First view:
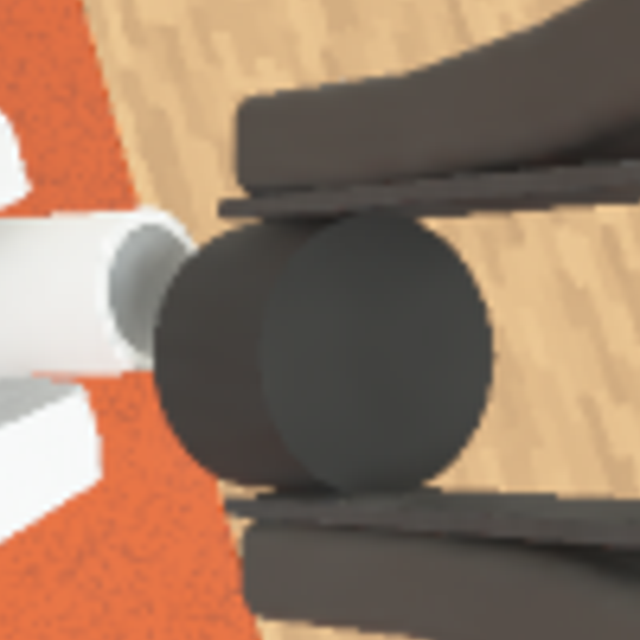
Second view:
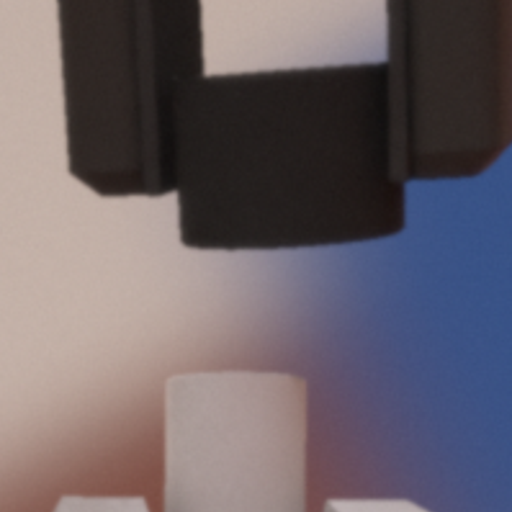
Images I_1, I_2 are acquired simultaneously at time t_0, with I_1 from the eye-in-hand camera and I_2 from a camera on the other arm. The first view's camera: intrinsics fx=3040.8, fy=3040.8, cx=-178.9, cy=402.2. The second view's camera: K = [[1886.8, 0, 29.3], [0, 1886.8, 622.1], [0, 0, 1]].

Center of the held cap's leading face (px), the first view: [264, 356]
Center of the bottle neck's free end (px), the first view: [153, 290]
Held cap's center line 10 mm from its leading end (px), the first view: [358, 355]
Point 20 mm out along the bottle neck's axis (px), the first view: [399, 278]
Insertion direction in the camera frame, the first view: [-0.66, 0.01, 0.75]
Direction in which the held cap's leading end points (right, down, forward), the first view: [-0.43, -0.01, 0.90]
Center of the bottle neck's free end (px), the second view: [236, 379]
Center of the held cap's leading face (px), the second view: [291, 237]
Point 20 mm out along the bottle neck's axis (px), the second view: [239, 119]
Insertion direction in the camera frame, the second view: [-0.01, 1.00, 0.02]
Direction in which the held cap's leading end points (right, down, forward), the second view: [0.08, 0.96, 0.28]
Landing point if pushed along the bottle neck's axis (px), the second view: [290, 376]
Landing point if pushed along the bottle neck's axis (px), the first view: [140, 359]
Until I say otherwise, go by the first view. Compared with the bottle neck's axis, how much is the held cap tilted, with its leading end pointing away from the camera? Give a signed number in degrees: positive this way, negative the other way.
16
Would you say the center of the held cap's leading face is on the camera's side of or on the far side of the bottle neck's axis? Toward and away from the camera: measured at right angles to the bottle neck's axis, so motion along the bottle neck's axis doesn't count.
Camera's side
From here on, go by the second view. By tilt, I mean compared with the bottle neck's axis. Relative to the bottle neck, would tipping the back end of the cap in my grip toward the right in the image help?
Yes
